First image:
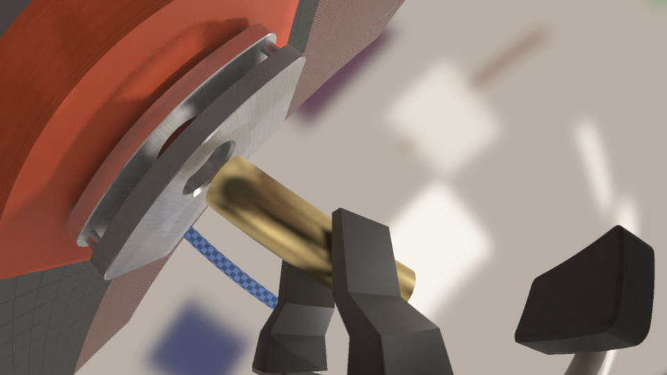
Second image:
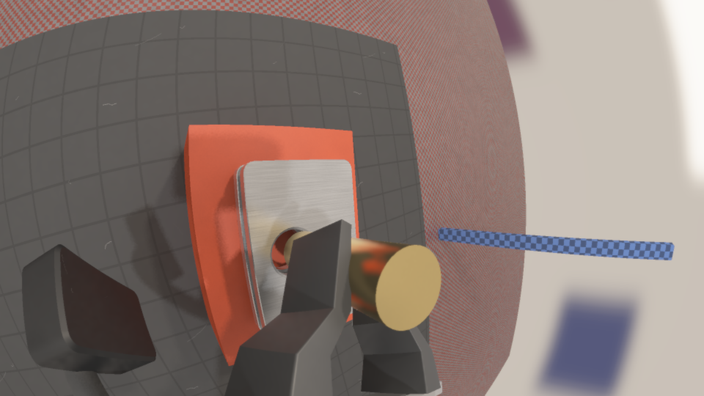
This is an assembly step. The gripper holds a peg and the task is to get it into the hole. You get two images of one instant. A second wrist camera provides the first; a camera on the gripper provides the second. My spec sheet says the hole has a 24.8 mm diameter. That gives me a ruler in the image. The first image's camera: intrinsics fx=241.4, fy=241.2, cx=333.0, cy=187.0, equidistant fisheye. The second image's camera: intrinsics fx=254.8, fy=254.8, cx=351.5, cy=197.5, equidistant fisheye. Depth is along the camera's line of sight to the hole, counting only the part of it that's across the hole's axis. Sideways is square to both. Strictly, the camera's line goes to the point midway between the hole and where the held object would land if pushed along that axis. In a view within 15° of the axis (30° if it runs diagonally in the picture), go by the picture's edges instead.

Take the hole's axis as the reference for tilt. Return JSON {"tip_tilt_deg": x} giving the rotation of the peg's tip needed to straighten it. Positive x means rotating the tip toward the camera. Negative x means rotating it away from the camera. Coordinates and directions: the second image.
{"tip_tilt_deg": 10}
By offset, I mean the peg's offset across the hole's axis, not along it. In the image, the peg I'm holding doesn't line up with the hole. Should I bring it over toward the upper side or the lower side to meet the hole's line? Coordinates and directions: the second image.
lower
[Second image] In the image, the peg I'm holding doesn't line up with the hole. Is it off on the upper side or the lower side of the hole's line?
upper
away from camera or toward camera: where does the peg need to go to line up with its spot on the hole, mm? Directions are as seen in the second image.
toward camera, 1 mm
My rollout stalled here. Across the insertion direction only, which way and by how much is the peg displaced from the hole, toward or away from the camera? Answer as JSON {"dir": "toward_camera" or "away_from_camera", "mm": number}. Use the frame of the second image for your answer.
{"dir": "away_from_camera", "mm": 1}
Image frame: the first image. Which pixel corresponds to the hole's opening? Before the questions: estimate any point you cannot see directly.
(209, 170)
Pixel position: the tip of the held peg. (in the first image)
(225, 180)
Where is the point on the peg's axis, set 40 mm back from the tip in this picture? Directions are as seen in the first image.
(318, 245)
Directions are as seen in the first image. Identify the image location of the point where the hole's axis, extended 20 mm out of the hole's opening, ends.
(250, 208)
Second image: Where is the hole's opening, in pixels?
(295, 253)
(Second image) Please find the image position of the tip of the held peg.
(304, 252)
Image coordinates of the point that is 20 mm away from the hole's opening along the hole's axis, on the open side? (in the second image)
(315, 262)
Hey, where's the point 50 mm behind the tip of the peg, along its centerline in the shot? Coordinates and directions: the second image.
(357, 271)
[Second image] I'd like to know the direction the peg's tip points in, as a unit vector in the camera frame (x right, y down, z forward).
[-0.50, 0.07, 0.86]
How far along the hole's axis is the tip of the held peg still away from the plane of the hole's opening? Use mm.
6 mm
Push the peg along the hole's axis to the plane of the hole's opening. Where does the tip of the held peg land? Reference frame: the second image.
(298, 250)
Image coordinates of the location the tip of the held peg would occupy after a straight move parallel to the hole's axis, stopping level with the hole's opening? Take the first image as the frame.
(213, 169)
